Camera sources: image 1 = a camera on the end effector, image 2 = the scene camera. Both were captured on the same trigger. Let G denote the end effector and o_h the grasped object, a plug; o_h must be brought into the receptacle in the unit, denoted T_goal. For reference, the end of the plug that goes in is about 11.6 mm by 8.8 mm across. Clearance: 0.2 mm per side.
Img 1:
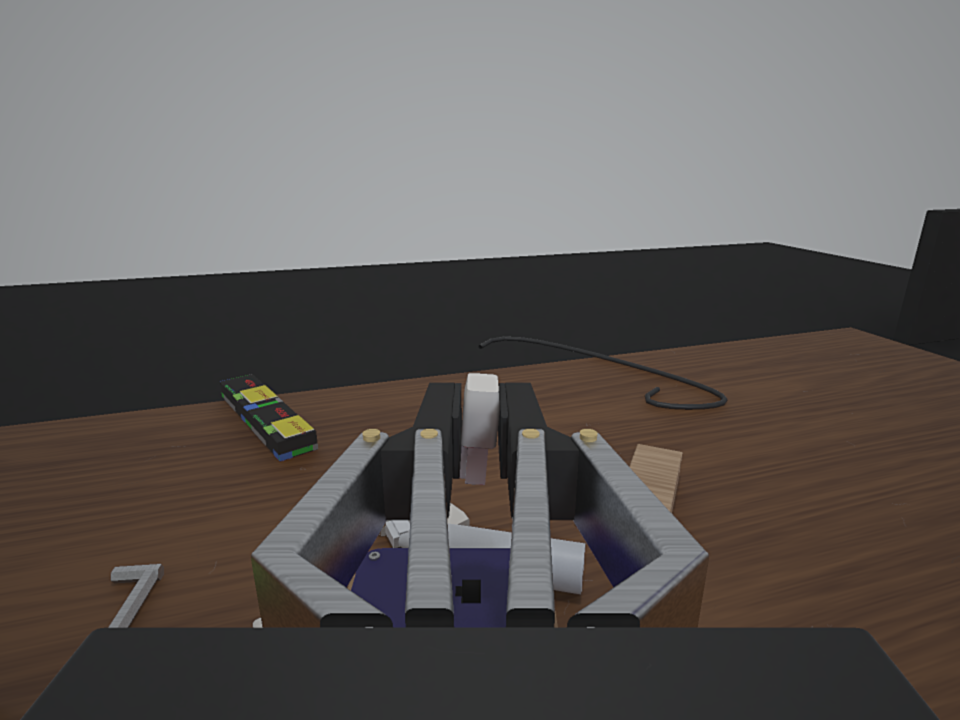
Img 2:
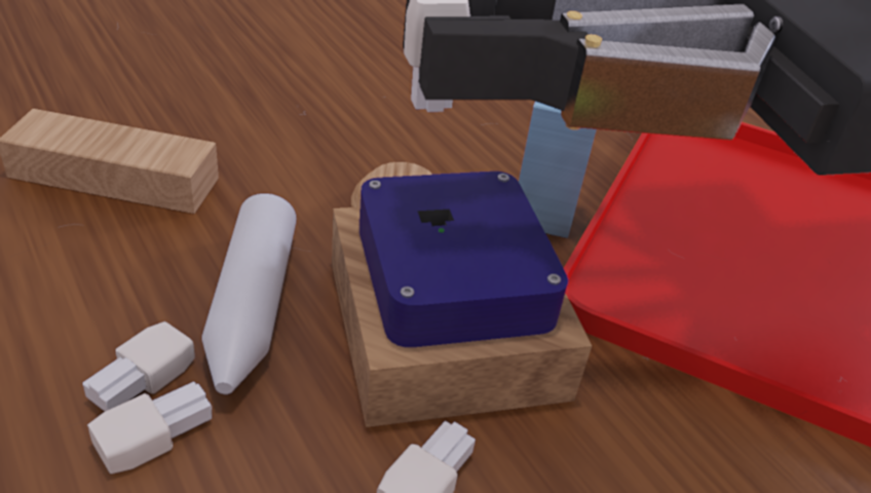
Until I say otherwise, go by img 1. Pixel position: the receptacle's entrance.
(471, 591)

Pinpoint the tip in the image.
(475, 475)

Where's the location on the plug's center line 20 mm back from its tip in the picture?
(479, 422)

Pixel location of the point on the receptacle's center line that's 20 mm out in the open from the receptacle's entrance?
(470, 544)

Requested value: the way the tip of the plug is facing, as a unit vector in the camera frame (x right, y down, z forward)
[-0.08, 0.94, 0.34]

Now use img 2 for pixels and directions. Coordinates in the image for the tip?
(431, 104)

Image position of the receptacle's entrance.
(435, 215)

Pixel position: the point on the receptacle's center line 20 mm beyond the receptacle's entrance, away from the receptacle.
(441, 168)

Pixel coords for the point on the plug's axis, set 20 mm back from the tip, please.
(436, 44)

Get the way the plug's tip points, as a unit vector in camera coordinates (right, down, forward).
[-0.08, 0.81, 0.58]

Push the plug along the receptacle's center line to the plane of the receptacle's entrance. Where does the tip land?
(419, 214)

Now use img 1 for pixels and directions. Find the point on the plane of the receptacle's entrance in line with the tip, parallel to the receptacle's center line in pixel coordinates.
(475, 580)

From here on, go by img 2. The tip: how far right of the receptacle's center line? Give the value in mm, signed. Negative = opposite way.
-5.9

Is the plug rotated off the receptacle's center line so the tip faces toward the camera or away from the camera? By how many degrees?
4° toward

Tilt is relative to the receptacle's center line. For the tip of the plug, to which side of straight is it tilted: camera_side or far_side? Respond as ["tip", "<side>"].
["tip", "camera_side"]

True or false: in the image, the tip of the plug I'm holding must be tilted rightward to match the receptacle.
False

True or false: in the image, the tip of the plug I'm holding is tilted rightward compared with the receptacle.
True
